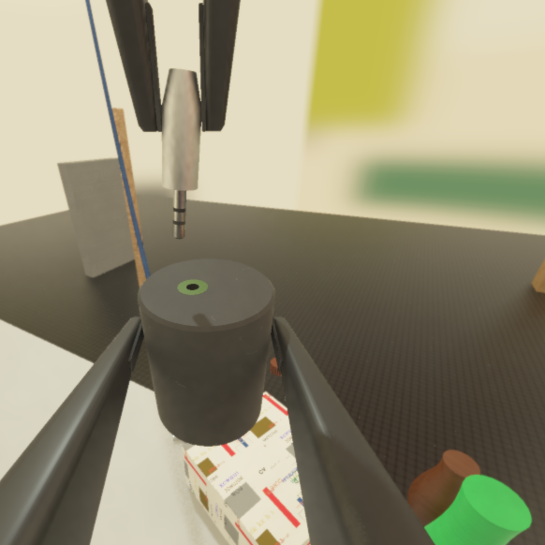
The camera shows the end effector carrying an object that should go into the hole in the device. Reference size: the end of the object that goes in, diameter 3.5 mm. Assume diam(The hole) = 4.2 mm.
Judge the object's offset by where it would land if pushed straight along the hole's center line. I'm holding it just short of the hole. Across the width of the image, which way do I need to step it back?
To the right.
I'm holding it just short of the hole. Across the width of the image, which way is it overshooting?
To the left.
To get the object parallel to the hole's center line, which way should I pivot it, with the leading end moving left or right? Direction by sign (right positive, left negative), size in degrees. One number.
6
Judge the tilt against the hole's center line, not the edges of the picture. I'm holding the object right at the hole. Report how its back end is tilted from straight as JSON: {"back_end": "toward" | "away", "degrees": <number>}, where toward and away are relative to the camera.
{"back_end": "away", "degrees": 2}
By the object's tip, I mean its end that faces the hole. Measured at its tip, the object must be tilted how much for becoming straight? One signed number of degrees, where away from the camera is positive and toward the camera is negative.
+2°
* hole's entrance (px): (192, 287)
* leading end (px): (178, 237)
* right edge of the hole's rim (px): (199, 286)
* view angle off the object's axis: 71 degrees
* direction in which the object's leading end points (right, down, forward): [-0.09, 0.84, 0.54]
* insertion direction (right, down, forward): [0.00, 0.82, 0.58]
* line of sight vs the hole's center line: 60 degrees
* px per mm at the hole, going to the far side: 1.6
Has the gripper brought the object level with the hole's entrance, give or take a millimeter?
no
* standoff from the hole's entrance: 16.4 mm
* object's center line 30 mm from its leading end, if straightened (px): (169, 115)
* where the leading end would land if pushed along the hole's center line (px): (182, 286)
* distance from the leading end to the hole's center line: 3.3 mm
